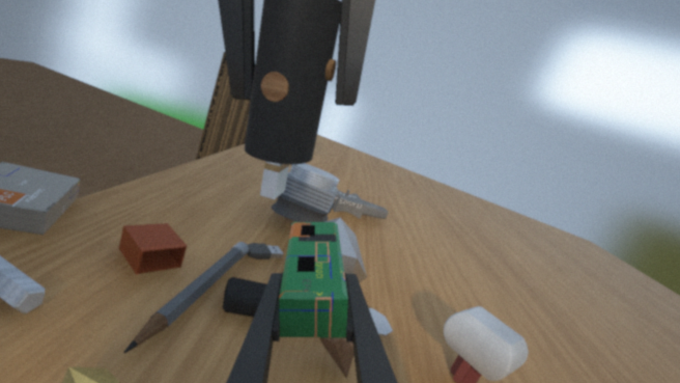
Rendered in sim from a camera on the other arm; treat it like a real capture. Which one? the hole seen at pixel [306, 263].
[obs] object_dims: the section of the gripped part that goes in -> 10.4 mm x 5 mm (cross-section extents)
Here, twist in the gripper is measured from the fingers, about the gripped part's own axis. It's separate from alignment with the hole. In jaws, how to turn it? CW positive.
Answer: -13°
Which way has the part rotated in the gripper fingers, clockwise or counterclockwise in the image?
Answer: Clockwise
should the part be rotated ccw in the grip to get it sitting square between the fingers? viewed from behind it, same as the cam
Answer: yes
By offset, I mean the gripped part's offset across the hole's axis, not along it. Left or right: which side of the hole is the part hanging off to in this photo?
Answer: left
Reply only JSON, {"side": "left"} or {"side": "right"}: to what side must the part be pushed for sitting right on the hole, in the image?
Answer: {"side": "right"}
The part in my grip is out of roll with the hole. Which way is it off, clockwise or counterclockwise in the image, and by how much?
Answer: Clockwise, by 14°.
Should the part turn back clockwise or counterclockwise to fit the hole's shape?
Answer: counterclockwise
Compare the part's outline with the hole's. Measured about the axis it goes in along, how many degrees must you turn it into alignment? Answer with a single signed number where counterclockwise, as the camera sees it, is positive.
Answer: +14 degrees
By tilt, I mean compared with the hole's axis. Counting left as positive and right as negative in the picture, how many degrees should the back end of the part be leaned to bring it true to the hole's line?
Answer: 10°
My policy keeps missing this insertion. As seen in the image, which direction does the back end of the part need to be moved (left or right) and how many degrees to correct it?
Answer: Left, 10 degrees
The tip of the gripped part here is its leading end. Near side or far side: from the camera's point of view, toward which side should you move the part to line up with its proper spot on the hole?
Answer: Far side
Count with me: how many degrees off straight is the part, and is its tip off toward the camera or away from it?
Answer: 2 degrees, away from the camera.
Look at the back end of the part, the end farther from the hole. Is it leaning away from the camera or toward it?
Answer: Toward it
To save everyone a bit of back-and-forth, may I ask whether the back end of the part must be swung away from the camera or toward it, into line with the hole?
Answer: Away
